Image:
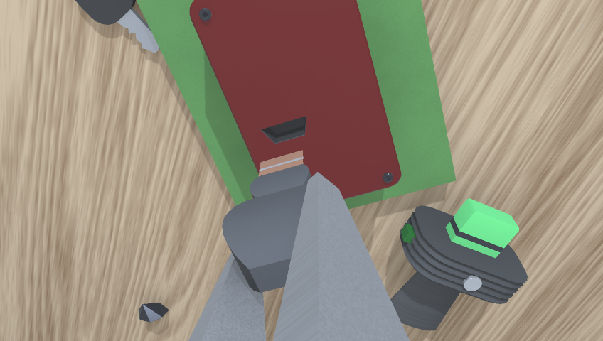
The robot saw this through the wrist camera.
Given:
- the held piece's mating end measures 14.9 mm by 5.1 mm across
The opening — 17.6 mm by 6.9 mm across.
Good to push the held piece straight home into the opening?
Yes. It's lined up and straight, so guide it straight in.
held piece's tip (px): [284, 162]
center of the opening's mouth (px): [286, 131]
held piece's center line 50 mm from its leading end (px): [278, 261]
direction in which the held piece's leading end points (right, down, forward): [0.00, -0.52, 0.85]
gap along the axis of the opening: 22.4 mm
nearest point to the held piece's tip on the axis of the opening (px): [285, 160]
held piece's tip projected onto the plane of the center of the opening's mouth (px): [285, 132]
